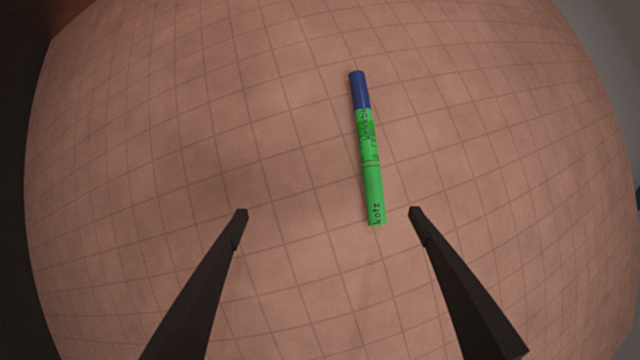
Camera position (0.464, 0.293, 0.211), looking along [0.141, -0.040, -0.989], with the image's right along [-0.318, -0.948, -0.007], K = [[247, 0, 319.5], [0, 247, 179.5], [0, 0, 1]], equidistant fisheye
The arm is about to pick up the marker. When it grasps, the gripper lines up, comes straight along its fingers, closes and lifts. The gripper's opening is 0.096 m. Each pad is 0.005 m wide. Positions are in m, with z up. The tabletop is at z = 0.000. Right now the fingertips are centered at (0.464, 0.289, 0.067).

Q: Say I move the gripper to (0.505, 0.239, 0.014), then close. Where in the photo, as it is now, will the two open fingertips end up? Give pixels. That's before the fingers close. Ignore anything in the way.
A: (309, 148) and (420, 148)

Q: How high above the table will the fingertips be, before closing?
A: 0.014 m

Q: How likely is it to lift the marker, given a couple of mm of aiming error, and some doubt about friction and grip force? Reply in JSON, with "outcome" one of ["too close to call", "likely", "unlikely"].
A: {"outcome": "too close to call"}
